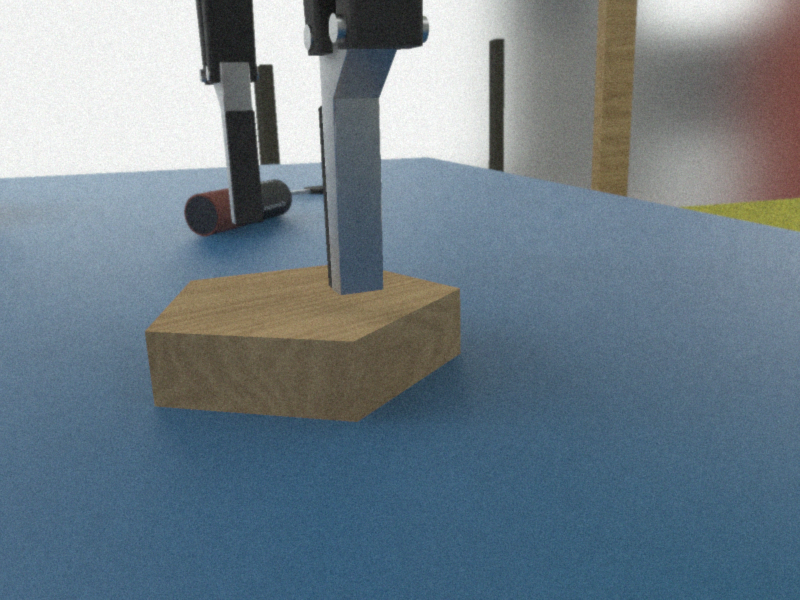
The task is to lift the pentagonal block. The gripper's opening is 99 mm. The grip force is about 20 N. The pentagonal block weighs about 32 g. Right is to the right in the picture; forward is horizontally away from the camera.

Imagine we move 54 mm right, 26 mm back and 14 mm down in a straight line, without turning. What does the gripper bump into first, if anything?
Nothing
